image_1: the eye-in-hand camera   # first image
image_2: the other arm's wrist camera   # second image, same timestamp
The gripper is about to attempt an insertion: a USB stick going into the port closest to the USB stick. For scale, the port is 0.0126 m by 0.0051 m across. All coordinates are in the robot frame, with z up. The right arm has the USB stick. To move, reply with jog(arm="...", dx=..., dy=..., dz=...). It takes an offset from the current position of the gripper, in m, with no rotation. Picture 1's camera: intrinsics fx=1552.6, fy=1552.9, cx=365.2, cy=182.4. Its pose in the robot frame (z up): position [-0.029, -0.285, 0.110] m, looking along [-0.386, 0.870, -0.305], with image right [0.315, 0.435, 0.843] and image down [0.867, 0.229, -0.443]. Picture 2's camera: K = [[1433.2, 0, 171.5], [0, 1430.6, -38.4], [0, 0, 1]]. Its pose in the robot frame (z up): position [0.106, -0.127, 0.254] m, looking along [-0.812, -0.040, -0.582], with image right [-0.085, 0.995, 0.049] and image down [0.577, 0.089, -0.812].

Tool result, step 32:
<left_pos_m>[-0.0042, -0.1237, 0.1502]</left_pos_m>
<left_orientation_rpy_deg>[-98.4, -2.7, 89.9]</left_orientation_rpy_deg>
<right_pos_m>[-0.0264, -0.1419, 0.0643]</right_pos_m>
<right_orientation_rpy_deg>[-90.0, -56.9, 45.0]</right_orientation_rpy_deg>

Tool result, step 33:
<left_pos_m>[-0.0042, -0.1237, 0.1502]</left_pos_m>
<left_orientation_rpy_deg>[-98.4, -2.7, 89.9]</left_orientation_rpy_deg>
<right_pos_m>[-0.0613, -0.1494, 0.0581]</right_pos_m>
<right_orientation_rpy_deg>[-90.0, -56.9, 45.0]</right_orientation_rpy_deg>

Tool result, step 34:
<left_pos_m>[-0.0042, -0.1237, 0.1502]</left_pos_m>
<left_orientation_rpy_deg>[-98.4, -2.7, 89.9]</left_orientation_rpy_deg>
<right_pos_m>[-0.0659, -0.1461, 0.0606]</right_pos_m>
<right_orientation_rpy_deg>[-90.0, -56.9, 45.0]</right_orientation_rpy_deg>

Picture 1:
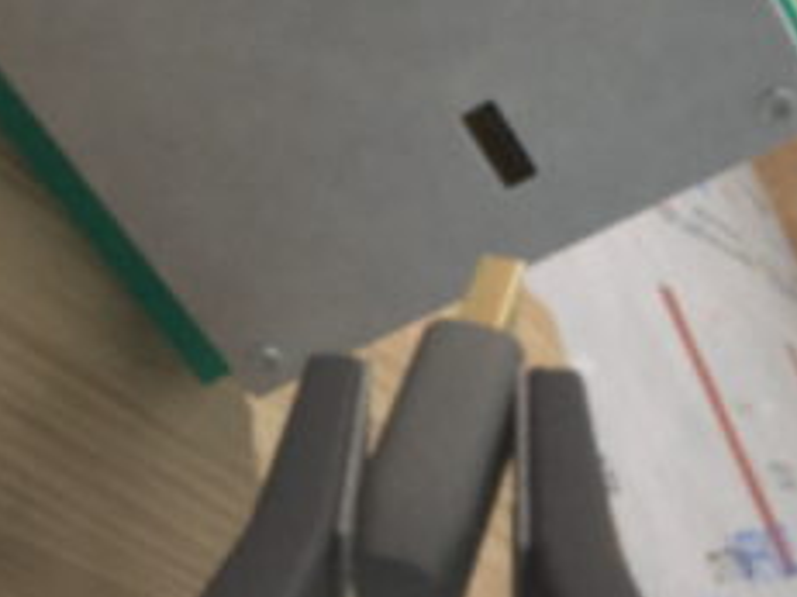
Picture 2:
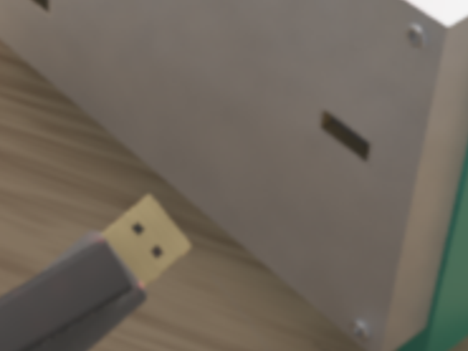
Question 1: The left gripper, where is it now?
[-0.0042, -0.1237, 0.1502]
